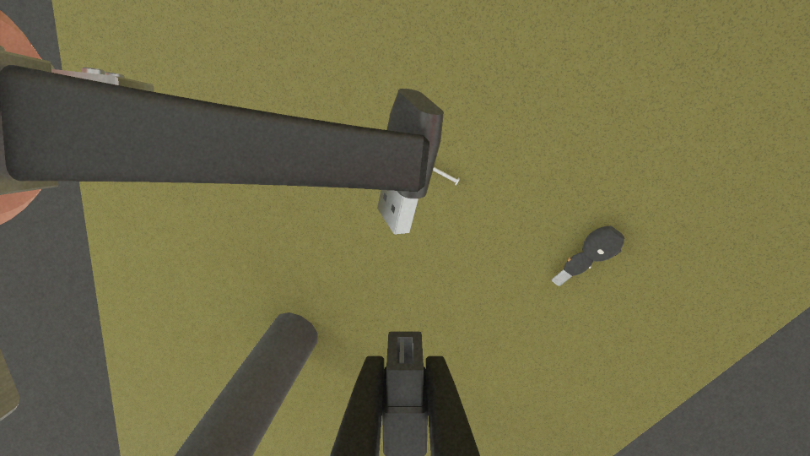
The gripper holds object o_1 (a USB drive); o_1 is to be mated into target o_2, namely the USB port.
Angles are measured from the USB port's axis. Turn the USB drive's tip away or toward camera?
toward
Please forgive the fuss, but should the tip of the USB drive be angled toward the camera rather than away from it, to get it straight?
Yes
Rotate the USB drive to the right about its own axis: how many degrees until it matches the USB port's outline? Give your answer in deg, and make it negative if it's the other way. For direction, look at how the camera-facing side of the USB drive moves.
-25.9
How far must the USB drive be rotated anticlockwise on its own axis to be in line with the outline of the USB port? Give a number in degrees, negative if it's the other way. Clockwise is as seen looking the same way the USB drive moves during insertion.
-25.9
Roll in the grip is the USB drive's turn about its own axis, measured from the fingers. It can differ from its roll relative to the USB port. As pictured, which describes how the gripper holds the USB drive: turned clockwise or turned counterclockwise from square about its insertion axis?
It's held turned counterclockwise from square.
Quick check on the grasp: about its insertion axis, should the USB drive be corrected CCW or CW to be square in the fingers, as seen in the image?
CW
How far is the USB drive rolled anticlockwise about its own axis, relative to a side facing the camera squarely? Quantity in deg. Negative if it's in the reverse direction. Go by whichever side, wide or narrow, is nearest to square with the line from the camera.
30.4
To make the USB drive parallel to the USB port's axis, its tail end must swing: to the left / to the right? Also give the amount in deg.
11.5° left
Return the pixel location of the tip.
(392, 220)
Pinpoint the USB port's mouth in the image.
(404, 349)
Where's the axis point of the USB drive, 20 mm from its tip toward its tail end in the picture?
(408, 151)
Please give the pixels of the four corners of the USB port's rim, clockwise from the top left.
(397, 337), (412, 337), (413, 363), (396, 363)
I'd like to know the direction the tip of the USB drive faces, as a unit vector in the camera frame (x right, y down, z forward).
[-0.20, 0.81, 0.56]
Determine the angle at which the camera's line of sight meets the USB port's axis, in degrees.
51.9
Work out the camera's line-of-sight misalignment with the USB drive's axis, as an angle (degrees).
56.7
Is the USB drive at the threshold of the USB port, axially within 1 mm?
no
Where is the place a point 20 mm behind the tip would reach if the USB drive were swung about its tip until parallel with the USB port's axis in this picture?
(391, 144)
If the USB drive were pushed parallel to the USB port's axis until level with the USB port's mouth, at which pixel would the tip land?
(394, 349)
